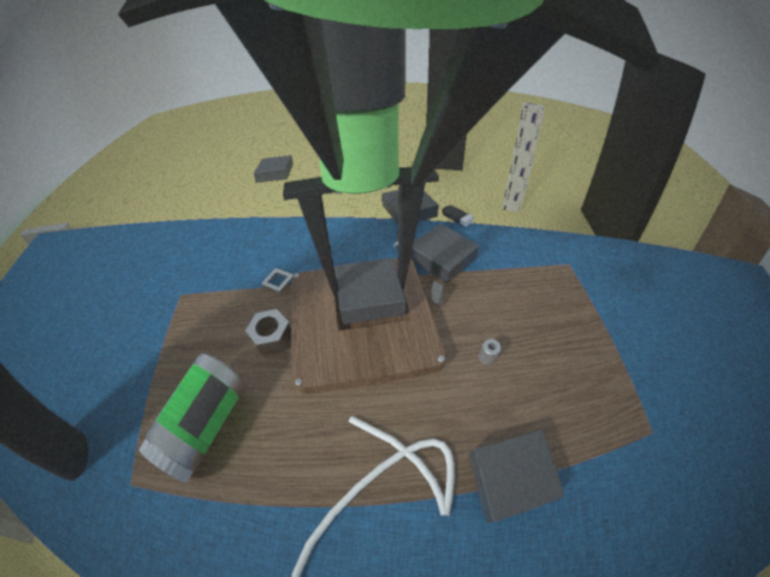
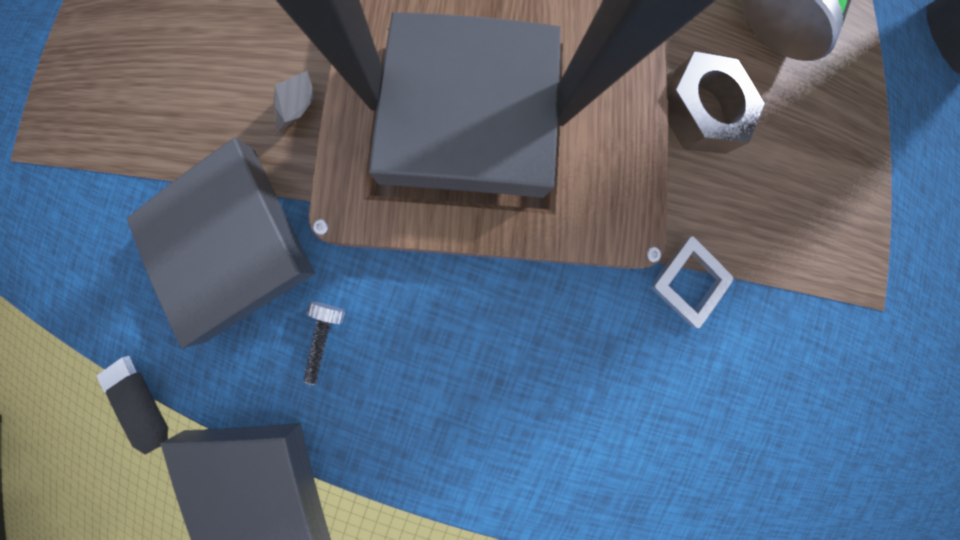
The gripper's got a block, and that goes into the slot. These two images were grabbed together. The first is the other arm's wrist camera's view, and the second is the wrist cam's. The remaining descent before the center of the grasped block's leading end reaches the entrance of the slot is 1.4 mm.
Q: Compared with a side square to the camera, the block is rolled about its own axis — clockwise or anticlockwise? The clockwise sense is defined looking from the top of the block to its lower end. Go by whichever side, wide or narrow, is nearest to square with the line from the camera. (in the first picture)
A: Anticlockwise
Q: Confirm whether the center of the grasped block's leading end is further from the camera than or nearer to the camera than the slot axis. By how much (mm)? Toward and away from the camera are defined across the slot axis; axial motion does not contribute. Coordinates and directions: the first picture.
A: Further, 0.1 mm
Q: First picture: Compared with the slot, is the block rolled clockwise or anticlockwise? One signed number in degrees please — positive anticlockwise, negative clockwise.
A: 0
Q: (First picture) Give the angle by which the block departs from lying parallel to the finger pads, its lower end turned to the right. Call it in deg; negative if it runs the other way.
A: 0
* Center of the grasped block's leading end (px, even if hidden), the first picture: (369, 296)
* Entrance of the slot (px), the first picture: (369, 297)
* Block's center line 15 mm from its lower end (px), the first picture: (368, 286)
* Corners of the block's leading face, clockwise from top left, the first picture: (338, 280), (391, 272), (403, 314), (343, 323)
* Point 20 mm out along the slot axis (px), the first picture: (368, 284)
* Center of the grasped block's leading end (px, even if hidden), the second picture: (467, 113)
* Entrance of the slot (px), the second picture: (467, 114)
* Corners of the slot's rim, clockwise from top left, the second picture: (390, 32), (557, 46), (550, 209), (369, 194)
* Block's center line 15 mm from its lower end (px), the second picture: (468, 98)
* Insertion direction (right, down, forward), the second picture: [-0.05, 0.02, 1.00]
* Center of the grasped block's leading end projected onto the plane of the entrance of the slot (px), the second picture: (467, 114)
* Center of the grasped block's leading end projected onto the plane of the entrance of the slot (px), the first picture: (369, 297)
